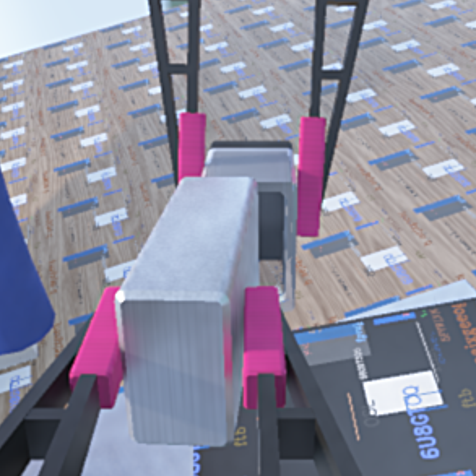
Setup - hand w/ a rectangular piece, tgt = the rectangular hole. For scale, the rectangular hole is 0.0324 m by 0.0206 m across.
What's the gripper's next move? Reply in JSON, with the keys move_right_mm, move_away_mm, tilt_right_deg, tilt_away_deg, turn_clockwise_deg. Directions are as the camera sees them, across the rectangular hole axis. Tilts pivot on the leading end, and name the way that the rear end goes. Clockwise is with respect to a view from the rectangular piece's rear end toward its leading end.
{"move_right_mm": 7.6, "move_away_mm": 6.7, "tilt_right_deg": 3, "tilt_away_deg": 0, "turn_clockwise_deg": 1}
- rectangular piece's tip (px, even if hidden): [220, 235]
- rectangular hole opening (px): [248, 249]
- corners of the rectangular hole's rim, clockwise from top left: [208, 191], [287, 191], [285, 303], [211, 302]
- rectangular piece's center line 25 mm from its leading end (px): [208, 274]
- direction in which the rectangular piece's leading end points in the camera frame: [0.09, -0.42, 0.90]
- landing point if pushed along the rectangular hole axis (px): [222, 222]
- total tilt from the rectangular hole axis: 3.2°
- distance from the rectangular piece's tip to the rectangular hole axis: 1.0 cm
